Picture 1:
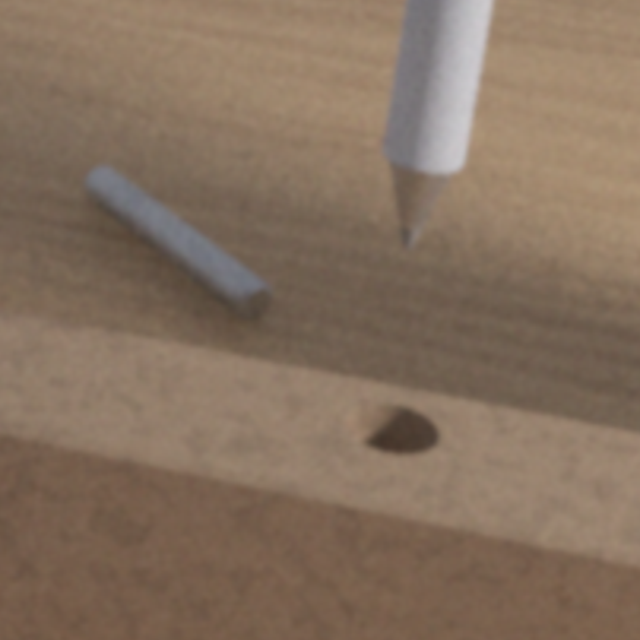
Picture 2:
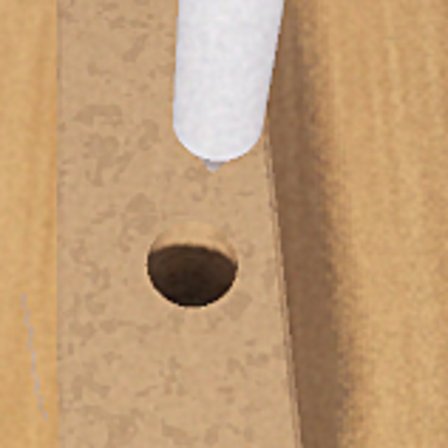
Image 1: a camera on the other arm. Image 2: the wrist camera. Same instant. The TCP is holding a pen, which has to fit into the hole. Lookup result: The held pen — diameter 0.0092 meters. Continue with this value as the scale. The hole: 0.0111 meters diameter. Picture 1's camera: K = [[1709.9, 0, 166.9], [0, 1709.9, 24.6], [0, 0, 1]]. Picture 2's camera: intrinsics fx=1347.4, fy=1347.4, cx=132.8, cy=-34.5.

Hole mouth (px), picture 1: (392,428)
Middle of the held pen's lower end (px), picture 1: (407,247)
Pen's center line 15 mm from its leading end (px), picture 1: (427,126)
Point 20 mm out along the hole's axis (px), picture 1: (415,276)
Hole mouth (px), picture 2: (192,263)
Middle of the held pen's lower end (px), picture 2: (212,168)
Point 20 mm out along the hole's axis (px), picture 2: (194,191)
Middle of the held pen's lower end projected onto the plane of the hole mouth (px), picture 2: (208,251)
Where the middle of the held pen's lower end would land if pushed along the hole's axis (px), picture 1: (382,417)
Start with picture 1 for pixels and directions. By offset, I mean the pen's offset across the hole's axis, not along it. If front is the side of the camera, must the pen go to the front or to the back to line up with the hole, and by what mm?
To the front, 2.1 mm.
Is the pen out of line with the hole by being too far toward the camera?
No
